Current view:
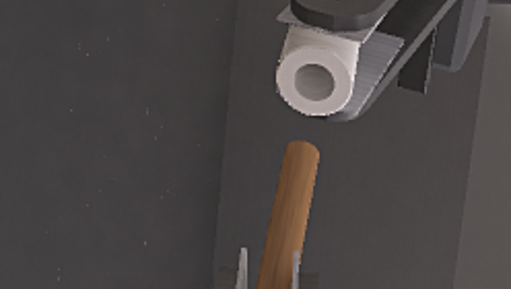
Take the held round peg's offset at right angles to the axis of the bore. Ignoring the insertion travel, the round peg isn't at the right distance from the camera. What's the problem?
It's too far from the camera.

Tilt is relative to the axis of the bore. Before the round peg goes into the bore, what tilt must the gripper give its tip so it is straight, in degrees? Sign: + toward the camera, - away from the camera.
-15°

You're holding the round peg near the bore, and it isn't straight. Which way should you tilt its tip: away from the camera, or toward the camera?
away

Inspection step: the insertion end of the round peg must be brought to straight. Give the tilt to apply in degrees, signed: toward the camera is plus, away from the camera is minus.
-15°
